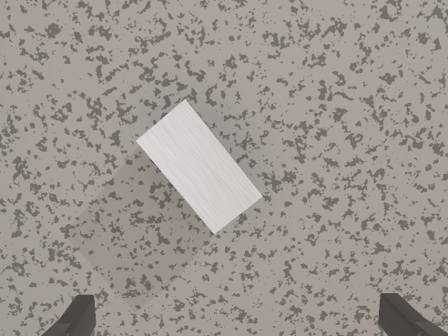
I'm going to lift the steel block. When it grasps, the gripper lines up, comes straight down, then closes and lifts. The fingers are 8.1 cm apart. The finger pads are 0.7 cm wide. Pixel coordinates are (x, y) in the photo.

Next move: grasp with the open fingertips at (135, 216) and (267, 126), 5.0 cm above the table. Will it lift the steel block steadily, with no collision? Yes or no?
No
